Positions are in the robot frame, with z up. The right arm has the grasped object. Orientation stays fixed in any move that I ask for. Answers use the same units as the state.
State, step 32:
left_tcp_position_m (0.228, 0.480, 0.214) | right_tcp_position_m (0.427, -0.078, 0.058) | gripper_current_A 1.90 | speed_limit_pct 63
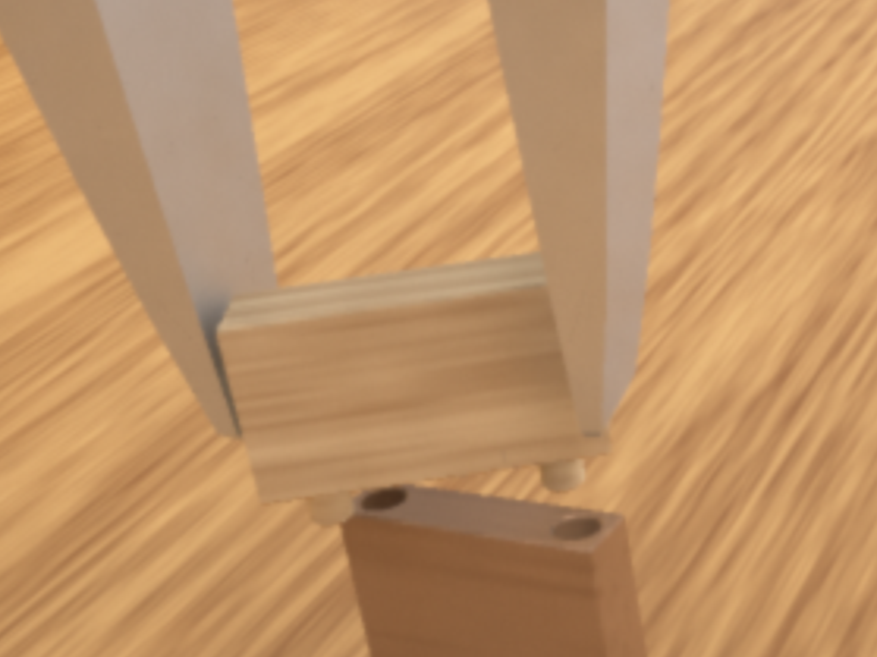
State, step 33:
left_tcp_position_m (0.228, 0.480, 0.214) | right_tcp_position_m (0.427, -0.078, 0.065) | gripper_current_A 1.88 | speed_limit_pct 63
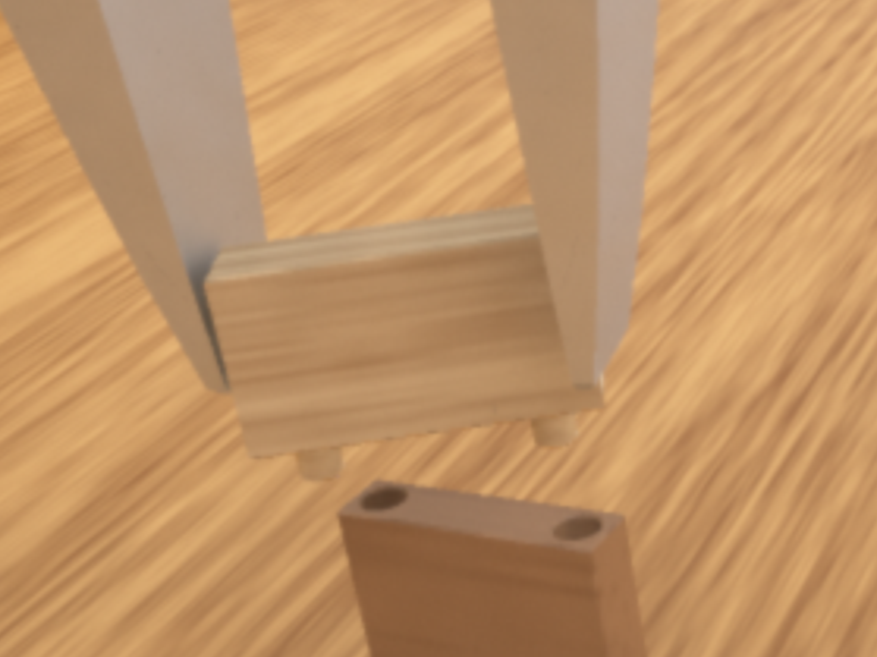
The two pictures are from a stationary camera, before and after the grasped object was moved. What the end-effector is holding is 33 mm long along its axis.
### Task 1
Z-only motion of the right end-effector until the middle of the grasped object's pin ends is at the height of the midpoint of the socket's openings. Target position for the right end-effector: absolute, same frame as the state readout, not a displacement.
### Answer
(0.427, -0.078, 0.056)
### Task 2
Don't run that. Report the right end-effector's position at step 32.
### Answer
(0.427, -0.078, 0.058)
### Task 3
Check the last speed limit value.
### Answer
63%
